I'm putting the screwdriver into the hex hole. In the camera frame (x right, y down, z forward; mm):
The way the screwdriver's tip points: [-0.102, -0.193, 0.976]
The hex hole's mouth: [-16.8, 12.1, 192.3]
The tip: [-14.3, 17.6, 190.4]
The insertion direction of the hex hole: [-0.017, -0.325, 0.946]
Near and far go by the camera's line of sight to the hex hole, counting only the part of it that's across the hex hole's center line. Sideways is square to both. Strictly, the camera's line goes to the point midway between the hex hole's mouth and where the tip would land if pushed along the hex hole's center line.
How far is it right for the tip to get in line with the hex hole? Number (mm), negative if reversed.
-3

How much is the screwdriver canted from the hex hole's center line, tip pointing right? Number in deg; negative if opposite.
-4

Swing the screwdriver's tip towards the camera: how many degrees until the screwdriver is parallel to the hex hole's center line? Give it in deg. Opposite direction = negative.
8

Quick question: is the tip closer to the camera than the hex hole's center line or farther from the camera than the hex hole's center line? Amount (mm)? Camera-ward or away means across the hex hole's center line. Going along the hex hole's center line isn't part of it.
farther, 4 mm
